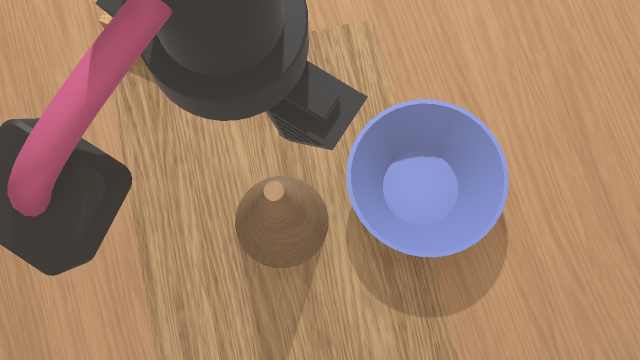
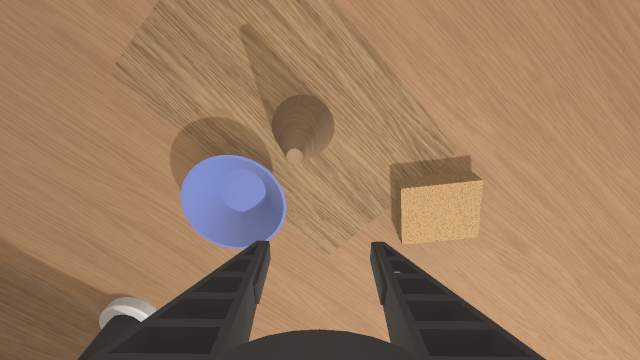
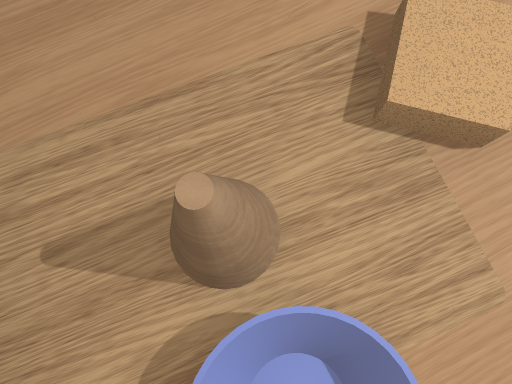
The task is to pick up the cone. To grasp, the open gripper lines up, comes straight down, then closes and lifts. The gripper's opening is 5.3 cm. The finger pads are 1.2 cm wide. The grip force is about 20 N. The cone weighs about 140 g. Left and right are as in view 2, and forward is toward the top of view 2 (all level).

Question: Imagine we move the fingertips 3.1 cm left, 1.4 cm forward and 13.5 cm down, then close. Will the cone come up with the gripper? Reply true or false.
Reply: true

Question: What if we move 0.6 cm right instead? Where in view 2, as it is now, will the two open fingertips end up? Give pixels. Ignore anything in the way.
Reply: (282, 249) and (382, 250)

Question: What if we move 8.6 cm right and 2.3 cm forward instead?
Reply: (440, 213) and (547, 213)

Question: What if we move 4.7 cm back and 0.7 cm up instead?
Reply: (273, 326) and (366, 327)

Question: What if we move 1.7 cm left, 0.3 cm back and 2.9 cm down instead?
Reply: (251, 226) and (336, 227)

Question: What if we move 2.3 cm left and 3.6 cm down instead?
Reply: (243, 216) and (325, 217)

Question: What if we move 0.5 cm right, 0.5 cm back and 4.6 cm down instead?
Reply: (289, 216) and (367, 216)

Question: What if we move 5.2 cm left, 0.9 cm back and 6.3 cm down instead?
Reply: (215, 209) and (286, 209)

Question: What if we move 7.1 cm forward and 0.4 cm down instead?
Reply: (261, 113) and (379, 114)
